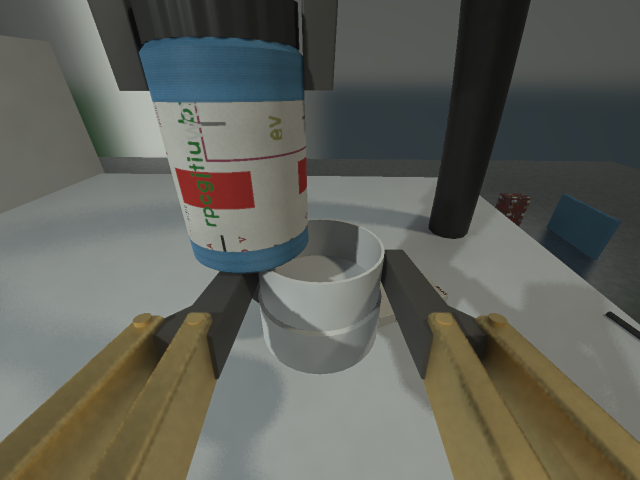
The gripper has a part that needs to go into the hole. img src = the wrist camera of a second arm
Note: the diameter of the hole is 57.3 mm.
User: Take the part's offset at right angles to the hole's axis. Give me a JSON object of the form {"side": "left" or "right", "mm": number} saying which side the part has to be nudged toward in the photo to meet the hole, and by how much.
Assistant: {"side": "right", "mm": 31}
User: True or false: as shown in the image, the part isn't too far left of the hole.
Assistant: False
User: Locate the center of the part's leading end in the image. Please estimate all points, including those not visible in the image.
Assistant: [253, 243]
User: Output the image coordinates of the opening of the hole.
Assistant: [319, 244]
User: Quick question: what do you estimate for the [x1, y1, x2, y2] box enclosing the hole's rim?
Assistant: [258, 219, 381, 281]
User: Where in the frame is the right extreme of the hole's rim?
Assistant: [378, 240]
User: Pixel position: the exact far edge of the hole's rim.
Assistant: [312, 219]
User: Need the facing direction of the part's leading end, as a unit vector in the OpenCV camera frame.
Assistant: [0.00, 0.88, 0.48]
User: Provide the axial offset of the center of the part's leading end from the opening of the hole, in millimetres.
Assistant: 1 mm
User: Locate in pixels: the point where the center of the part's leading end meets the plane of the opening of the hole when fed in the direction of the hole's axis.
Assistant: [254, 245]
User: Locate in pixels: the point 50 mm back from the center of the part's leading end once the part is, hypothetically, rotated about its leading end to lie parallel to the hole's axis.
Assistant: [238, 129]
